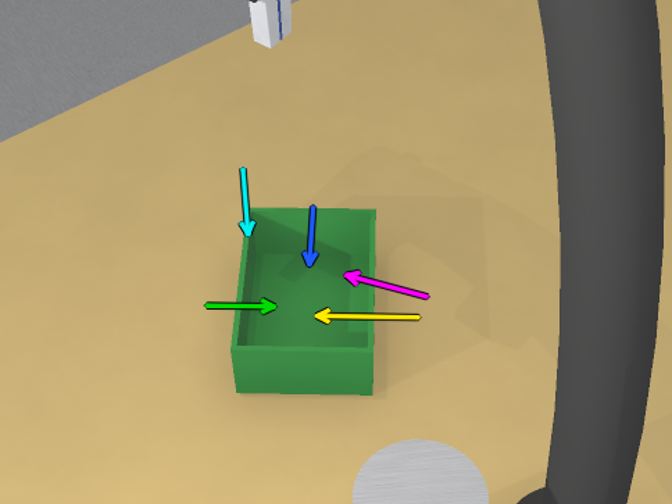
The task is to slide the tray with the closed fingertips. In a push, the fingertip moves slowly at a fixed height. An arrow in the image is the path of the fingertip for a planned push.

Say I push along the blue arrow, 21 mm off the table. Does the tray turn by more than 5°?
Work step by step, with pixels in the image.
The push goes from (313, 207) to (309, 264).
In the image, it goes mostly down.
The center of mass is at (308, 304).
The push's line passes through the center of mass.
Pushing down, through the center of mass, slides it with almost no turn.
Answer: No
